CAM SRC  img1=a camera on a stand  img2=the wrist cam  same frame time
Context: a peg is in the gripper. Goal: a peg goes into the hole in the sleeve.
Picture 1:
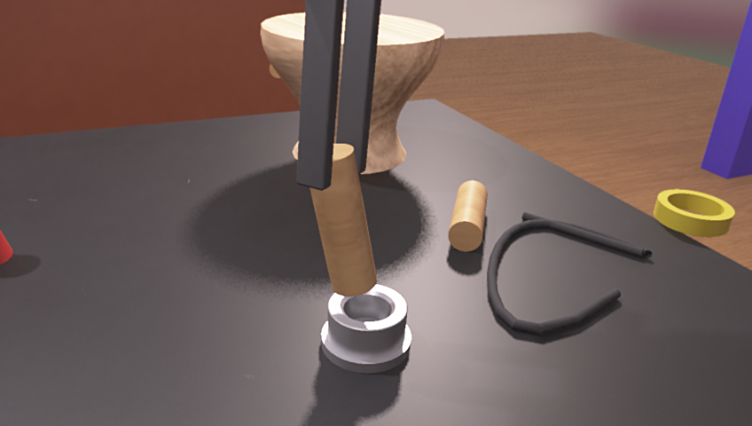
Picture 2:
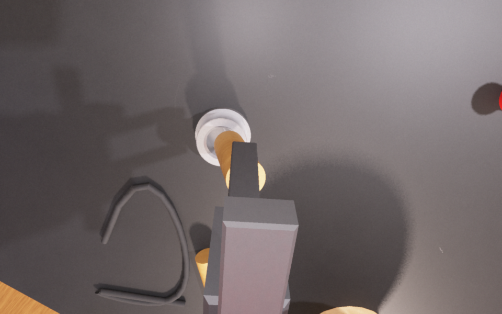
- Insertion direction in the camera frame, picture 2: [-0.02, -0.38, 0.92]
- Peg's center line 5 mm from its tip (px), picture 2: (230, 148)
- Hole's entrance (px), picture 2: (221, 143)
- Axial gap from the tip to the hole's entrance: 0.009 m
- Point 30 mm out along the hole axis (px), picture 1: (371, 227)
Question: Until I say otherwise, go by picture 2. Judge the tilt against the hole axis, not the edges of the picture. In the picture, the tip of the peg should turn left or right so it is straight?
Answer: right
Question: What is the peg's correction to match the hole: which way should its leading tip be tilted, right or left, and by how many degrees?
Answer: Right, 10 degrees
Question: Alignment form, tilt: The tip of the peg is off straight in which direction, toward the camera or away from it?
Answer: The tip is off straight by 6° away from the camera.
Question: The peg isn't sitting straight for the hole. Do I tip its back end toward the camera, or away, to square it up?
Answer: Away
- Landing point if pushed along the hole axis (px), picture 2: (229, 139)
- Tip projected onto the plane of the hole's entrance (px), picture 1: (353, 304)
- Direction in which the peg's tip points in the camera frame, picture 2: [-0.20, -0.30, 0.93]
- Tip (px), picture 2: (229, 145)
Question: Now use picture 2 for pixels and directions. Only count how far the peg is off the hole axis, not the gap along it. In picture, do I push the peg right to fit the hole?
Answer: No
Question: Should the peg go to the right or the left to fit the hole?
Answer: It should go to the left.
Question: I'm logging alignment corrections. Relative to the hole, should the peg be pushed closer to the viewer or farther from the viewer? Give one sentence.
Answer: It should be pushed farther from the viewer.
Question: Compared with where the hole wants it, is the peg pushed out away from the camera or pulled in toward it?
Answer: Pulled in
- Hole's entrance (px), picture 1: (367, 305)
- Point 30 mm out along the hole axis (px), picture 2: (217, 166)
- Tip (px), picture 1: (354, 283)
